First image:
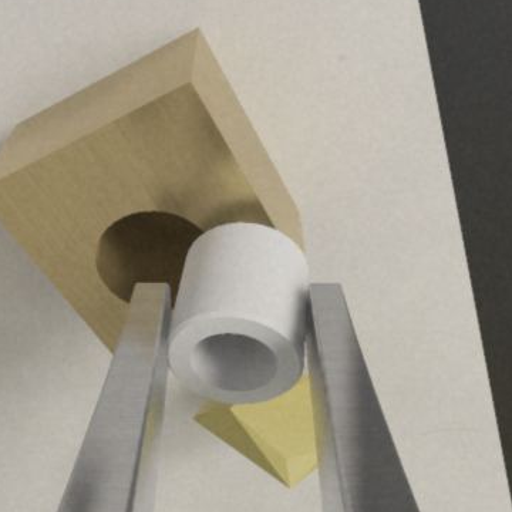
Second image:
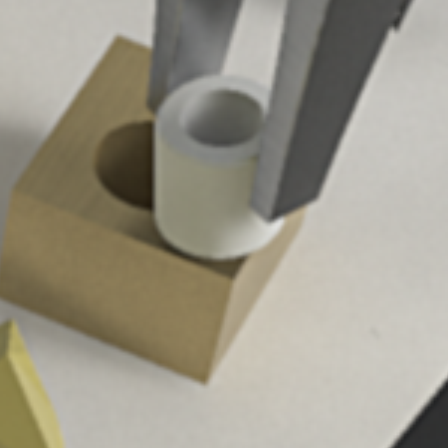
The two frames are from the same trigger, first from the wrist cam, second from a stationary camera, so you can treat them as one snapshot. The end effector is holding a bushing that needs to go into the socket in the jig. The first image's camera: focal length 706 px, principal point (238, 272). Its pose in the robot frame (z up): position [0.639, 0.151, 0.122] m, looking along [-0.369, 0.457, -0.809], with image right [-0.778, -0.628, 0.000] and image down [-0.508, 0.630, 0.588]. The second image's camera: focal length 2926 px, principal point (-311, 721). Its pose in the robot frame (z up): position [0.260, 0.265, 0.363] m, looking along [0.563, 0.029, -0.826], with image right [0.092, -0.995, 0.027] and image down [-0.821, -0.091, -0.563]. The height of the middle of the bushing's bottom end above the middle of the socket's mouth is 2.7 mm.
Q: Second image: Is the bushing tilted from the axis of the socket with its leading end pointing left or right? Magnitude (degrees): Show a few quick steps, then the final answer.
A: Leading end at (219, 211)
10 mm back along its center line: (221, 165)
If it were straight, that would be at (231, 165)
The difference has a component of 9.8 px left
At about 6.49 px/mm, that's 9.8 / 6.49 = 1.5 mm
Its rear end leans asin(1.5 / 10) = 9° that way, so its leading end points right
Answer: 9° right

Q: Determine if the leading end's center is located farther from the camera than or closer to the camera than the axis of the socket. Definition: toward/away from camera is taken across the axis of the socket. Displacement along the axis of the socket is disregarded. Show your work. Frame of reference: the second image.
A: The second image: leading end at (219, 211), socket at (155, 166)
The first image: leading end at (246, 271), socket at (156, 263)
Let g be the gap along the axis, d the offset away from the second image's camera, and s the offset to the right in the second image
s ≈ 11.5 mm
In the second image it looks -5.0 mm out along the axis: 0.72 g + 0.69 d - 0.01 s = -5.0
In the first image it looks -1.1 mm out along the axis: 0.58 g - 0.49 d - 0.65 s = -1.1
Solving: g = 2.7 mm, d = -9.9 mm
Answer: closer
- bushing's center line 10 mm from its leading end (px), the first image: (240, 314)
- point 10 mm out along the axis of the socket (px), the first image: (150, 300)
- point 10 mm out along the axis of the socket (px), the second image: (165, 120)
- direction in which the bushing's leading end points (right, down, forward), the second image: [0.12, 0.58, 0.81]
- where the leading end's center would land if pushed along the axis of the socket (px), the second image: (216, 223)
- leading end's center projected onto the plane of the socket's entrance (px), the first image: (246, 261)

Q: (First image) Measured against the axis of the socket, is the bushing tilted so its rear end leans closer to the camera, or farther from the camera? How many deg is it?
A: 7° farther

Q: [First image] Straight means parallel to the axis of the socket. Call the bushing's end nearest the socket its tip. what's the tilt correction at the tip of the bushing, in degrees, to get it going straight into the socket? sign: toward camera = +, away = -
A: -7°
